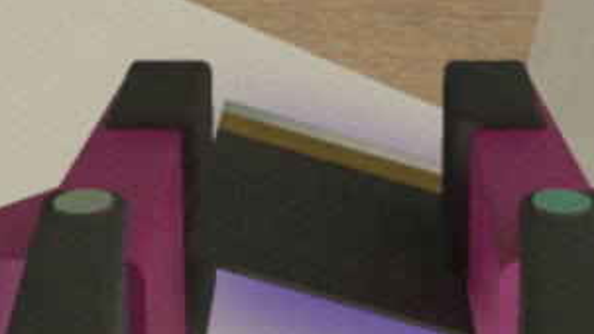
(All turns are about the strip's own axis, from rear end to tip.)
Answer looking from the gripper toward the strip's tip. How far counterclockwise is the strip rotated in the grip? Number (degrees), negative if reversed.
-17
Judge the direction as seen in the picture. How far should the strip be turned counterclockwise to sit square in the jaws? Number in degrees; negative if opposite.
17
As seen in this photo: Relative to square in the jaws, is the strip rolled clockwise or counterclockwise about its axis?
Clockwise
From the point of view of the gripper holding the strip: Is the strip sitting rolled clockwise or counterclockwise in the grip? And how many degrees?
Clockwise, 17 degrees
